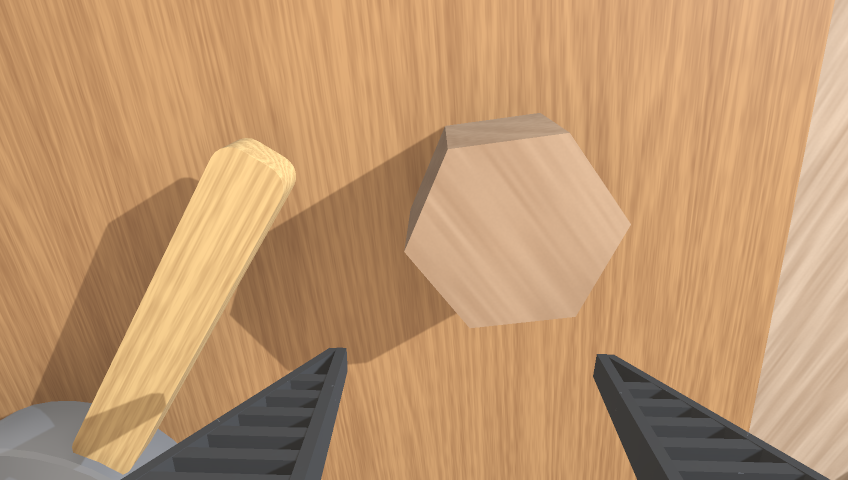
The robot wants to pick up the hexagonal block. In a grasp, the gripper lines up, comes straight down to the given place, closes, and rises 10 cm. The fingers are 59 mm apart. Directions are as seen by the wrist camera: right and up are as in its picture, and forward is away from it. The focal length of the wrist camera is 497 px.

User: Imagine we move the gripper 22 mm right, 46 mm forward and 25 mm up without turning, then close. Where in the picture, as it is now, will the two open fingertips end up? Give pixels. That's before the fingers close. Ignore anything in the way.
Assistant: [434, 251] and [613, 254]

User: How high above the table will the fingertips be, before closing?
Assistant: 14 mm

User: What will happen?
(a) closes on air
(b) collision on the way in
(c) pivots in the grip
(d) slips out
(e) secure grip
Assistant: b
